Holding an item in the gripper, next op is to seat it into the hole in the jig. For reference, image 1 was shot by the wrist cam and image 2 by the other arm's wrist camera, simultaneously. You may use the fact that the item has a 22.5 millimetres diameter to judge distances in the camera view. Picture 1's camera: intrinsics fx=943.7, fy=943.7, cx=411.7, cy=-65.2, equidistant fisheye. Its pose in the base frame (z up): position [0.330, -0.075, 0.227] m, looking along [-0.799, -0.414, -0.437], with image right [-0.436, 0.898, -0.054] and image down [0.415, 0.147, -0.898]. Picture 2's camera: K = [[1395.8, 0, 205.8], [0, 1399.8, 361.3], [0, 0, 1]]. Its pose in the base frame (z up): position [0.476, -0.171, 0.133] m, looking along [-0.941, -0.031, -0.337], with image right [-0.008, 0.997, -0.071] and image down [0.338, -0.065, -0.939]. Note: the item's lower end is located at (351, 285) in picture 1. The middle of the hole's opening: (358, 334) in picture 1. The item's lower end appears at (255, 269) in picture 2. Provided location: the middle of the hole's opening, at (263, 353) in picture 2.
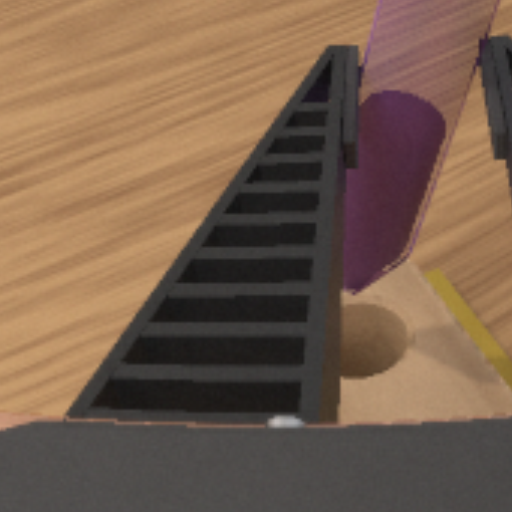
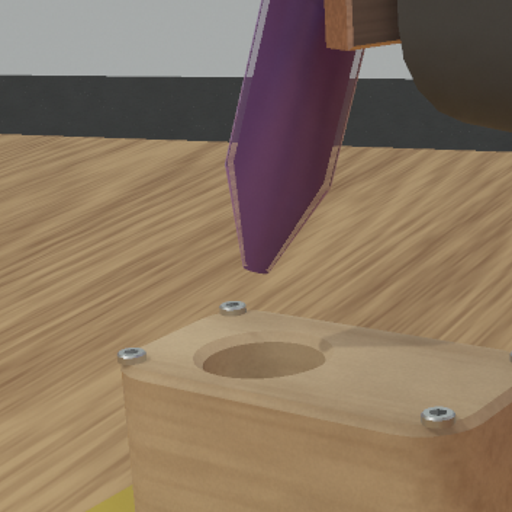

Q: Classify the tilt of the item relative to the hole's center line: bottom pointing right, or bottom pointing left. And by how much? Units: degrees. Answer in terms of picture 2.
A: left, 16°
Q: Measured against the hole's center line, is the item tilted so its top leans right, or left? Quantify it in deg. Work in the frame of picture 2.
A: right, 16°
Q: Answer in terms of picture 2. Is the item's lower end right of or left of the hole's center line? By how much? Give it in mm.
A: left, 0.5 mm
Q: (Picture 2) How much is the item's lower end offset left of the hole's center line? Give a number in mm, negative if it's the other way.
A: 0.5
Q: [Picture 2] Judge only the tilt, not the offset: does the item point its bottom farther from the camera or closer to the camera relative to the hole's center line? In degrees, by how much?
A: closer, 4°
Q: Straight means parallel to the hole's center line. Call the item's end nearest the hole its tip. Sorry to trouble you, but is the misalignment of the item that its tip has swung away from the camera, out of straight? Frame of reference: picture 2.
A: No
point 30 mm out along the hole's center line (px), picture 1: (346, 256)
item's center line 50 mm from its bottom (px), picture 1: (394, 145)
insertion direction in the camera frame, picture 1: [0.05, 0.90, 0.44]
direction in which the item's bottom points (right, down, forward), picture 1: [-0.23, 0.84, 0.49]
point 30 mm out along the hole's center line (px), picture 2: (254, 216)
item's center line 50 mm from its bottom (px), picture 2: (311, 30)
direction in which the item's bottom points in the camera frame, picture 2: [-0.21, 0.94, 0.27]
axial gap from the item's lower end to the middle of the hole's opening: 18.4 mm
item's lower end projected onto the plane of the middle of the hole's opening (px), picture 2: (261, 352)
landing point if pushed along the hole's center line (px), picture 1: (358, 332)
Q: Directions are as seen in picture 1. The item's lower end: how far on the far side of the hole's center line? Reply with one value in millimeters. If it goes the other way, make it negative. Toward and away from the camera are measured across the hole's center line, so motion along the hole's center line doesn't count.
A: 1.0
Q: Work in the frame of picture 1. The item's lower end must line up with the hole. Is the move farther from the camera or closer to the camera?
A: closer
